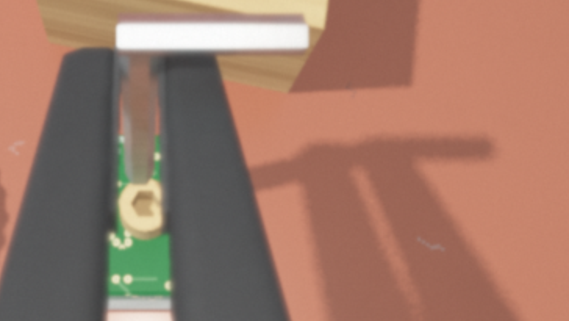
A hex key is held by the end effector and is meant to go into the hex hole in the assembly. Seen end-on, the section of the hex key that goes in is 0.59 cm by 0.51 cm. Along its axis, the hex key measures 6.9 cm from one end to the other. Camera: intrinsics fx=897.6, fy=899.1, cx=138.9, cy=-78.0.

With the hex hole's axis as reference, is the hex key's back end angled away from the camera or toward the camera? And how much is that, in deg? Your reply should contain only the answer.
0°
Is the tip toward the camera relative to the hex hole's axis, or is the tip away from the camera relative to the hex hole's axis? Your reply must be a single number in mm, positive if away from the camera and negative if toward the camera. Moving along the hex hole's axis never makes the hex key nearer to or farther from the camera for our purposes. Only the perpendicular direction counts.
4
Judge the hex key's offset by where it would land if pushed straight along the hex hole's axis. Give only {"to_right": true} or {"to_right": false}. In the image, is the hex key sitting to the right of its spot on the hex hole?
{"to_right": false}
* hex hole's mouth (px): x=145, y=203
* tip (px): x=139, y=173
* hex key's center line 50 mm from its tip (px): x=139, y=78
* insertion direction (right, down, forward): [0.00, 0.53, 0.85]
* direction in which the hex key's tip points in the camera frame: [0.00, 0.53, 0.85]
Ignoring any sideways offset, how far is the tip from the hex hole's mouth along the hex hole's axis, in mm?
Can't tell exactly from nearly end-on: about 4 to 24 mm. A side view would settle it.
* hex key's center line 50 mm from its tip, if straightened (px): x=139, y=77
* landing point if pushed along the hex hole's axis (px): x=139, y=186
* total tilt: 0°
